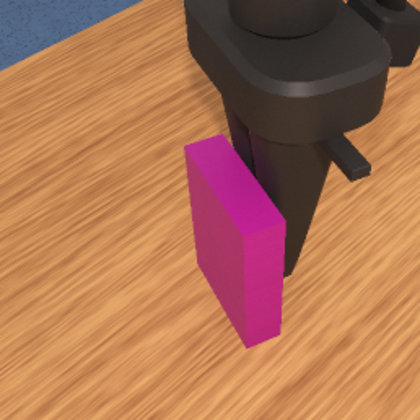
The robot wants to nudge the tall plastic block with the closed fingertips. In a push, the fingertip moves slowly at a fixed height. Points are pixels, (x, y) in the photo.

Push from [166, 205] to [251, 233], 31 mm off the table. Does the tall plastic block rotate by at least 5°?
Yes

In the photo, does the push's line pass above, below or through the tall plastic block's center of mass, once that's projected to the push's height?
Above it

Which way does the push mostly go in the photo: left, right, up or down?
right
